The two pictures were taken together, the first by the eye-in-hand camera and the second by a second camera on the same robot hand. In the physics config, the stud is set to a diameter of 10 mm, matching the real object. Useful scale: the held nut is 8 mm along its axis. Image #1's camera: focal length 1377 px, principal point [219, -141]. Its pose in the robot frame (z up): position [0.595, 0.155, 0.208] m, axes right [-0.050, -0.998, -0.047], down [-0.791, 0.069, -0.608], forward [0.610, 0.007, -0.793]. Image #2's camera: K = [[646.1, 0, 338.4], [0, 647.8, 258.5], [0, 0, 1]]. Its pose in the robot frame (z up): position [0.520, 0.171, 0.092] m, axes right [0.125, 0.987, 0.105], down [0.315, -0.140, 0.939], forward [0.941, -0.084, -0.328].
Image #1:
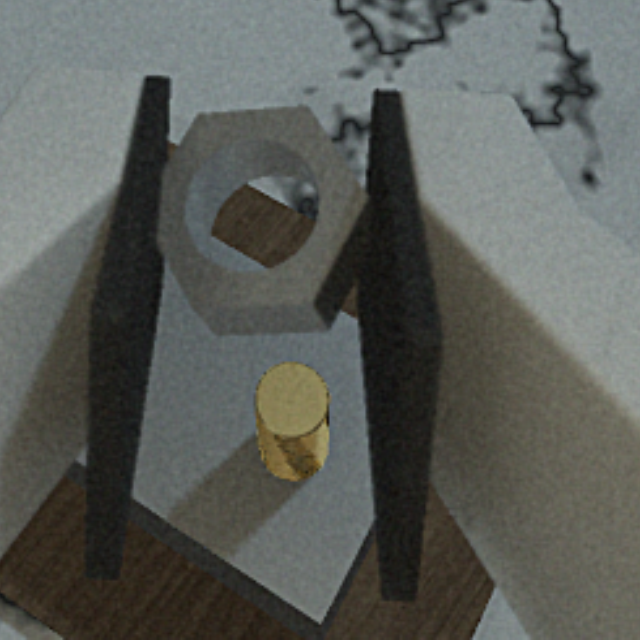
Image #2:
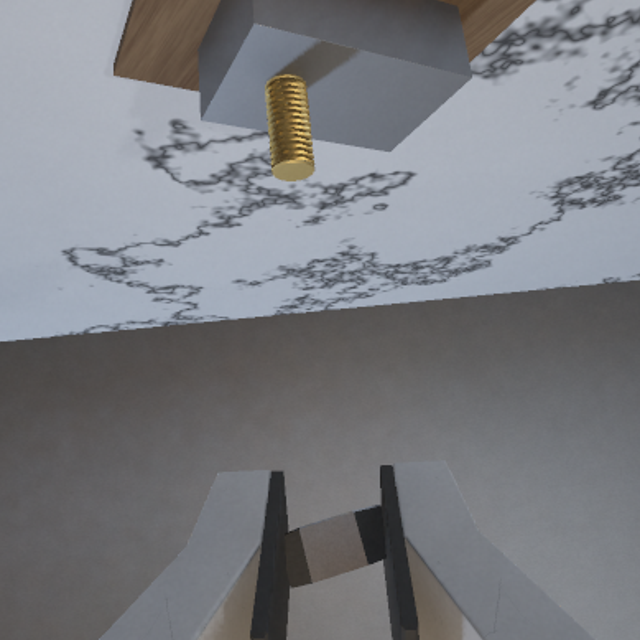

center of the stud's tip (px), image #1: [292, 398]
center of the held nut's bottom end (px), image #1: [272, 237]
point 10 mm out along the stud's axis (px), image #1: [291, 374]
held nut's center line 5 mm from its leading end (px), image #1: [260, 218]
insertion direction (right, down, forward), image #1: [0.05, 0.61, 0.79]
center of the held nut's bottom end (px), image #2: [329, 519]
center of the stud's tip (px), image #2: [293, 172]
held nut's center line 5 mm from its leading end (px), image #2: [337, 550]
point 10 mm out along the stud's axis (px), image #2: [297, 213]
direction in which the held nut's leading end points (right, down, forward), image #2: [-0.28, -0.88, 0.39]
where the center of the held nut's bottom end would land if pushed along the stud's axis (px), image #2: [295, 155]
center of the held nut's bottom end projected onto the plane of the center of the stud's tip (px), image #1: [282, 459]

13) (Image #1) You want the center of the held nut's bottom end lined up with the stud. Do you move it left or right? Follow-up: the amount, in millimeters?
right, 1.4 mm

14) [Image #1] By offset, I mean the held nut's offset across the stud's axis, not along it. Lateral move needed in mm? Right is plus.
1.4 mm

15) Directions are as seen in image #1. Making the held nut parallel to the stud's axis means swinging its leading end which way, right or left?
left

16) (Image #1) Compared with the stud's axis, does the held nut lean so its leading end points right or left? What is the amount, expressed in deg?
right, 10°

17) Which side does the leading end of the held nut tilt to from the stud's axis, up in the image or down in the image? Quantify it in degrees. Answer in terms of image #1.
up, 4°

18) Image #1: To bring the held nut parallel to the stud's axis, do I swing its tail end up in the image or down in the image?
up

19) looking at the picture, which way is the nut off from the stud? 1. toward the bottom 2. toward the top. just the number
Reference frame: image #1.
1

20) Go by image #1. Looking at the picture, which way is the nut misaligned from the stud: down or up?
Down

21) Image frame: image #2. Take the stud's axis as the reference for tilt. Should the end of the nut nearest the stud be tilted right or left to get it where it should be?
right

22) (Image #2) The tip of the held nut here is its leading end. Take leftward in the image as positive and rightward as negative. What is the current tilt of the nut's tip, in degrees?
10°

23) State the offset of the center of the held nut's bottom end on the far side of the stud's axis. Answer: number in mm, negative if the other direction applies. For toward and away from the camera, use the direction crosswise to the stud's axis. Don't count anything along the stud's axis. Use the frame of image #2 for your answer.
-7.5

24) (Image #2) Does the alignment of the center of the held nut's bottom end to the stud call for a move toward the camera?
no
